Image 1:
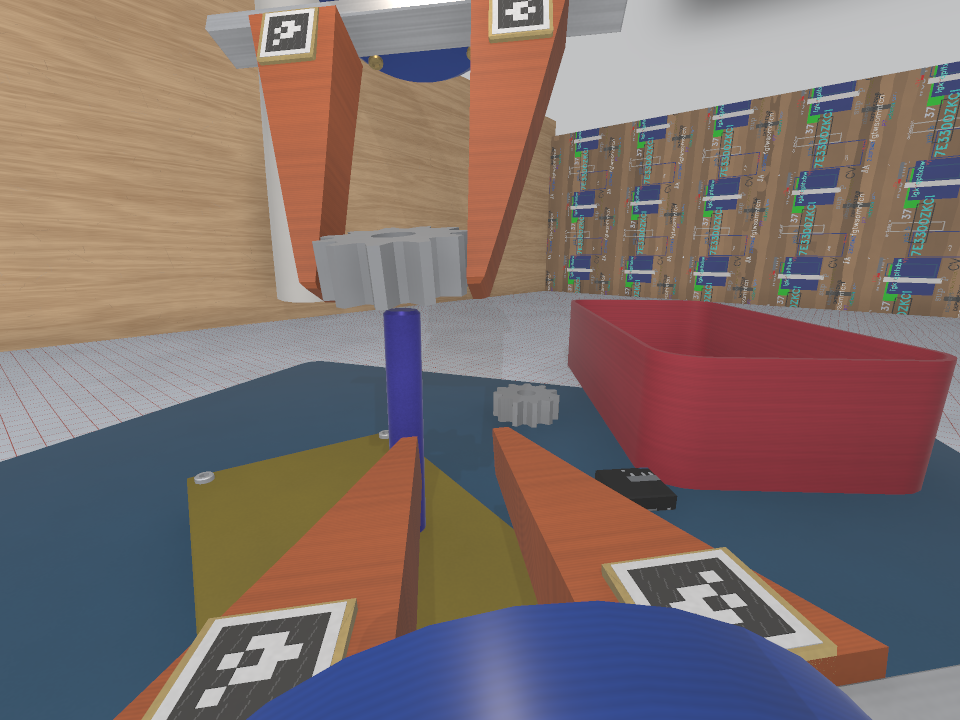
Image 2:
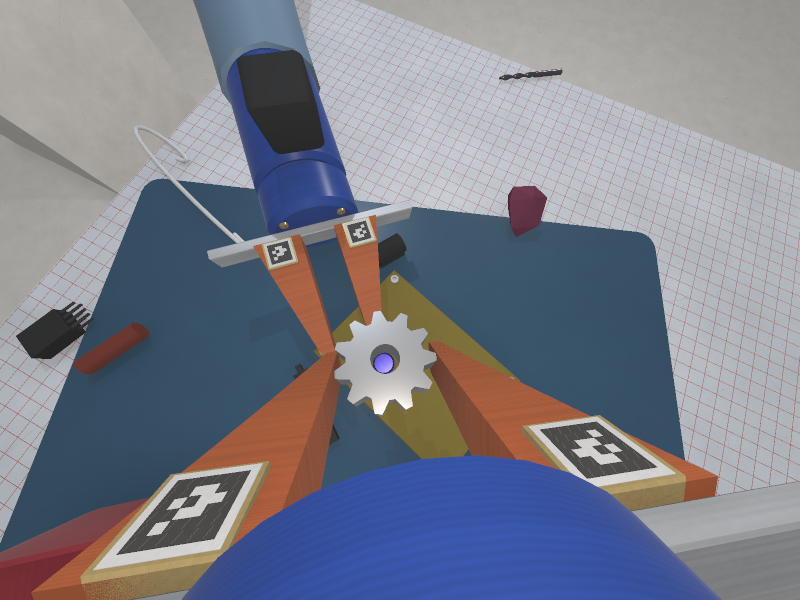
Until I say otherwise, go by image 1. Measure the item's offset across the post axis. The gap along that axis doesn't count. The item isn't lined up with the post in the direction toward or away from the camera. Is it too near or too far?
Too far
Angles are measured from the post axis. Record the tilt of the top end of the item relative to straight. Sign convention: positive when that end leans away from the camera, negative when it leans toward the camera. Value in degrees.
-8°
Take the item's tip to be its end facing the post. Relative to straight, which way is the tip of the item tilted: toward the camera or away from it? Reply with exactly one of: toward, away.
away
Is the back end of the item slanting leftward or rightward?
It slants leftward.
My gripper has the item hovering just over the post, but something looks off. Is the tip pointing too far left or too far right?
Too far right.
